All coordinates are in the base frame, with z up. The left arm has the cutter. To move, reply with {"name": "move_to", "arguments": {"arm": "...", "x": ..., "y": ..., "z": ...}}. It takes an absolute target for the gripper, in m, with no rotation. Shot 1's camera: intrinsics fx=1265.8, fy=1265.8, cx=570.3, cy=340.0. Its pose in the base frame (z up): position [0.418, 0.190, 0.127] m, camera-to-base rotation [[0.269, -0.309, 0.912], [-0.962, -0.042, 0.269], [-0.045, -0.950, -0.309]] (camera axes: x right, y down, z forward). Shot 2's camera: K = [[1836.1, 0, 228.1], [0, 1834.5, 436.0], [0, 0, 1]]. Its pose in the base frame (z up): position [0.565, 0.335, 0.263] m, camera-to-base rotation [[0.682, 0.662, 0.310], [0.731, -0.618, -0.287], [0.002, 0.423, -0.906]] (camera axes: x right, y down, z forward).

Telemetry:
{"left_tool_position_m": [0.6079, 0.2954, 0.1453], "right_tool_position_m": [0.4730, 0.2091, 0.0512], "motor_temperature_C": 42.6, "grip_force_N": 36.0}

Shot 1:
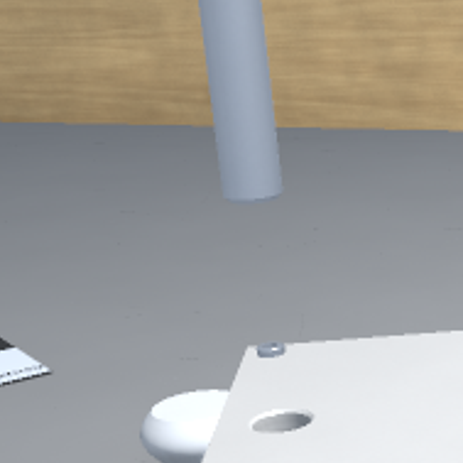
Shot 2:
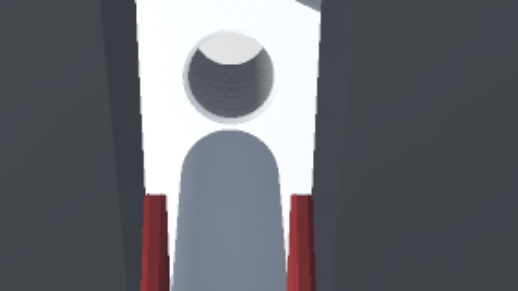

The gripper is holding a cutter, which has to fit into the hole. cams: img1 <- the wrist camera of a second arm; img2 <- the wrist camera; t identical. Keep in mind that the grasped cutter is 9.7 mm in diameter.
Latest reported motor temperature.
42.6 C

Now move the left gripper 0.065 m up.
{"name": "move_to", "arguments": {"arm": "left", "x": 0.6079, "y": 0.2954, "z": 0.2103}}
